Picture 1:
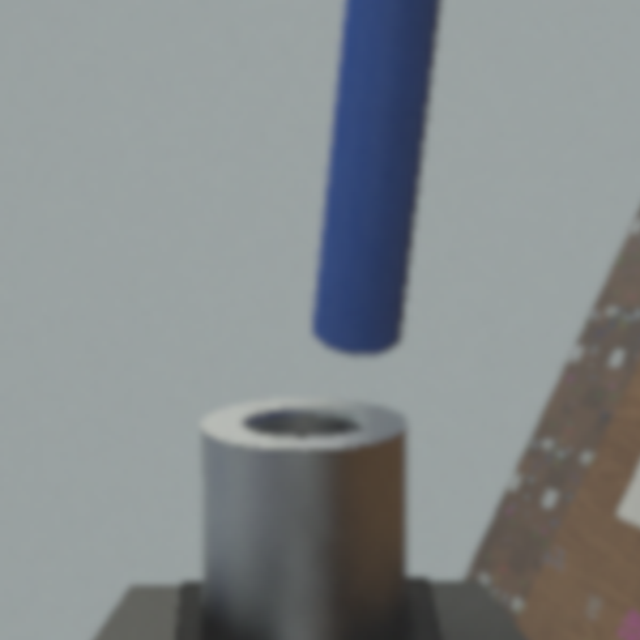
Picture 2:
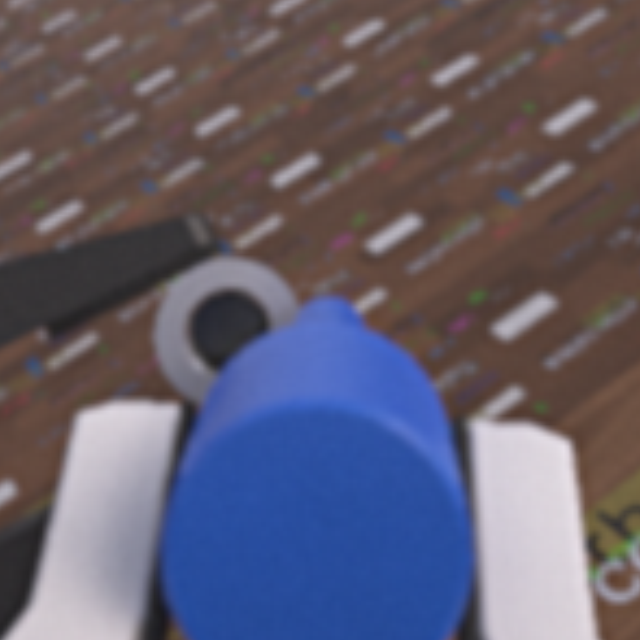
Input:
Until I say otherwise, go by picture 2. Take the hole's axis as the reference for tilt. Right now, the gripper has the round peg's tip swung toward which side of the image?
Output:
Right

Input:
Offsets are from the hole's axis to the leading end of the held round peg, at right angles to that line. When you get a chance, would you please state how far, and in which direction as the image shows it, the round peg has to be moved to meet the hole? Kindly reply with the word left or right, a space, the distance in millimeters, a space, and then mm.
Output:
left 10 mm

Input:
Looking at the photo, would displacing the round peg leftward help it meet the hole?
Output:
Yes

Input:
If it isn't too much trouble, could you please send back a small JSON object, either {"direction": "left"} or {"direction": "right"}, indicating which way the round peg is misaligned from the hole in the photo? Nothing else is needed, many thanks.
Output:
{"direction": "right"}

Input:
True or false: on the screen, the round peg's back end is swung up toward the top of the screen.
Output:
False

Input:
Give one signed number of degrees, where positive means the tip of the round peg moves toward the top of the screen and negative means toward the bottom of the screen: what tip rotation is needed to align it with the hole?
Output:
-9
